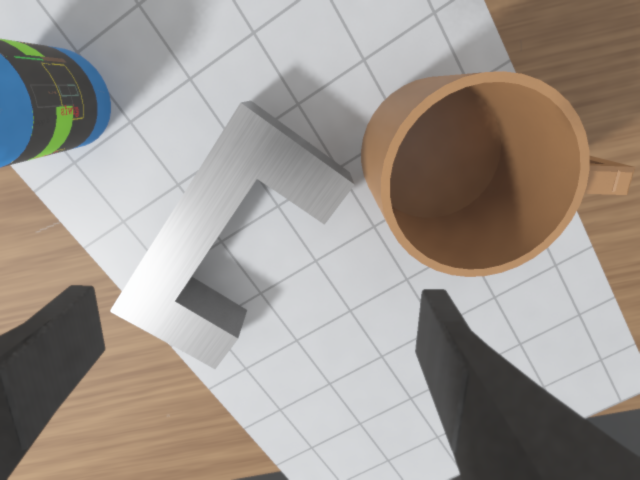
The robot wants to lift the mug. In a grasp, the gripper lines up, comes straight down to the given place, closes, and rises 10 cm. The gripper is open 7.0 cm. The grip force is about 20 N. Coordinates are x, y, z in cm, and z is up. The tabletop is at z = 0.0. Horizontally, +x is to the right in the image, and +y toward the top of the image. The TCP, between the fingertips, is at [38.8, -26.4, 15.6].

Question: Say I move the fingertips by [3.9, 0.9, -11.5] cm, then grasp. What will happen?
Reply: It's held firmly, and lifts cleanly.

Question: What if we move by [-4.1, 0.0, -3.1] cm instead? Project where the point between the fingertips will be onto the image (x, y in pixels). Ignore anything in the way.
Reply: [132, 265]

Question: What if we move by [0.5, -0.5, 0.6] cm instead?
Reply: [279, 355]
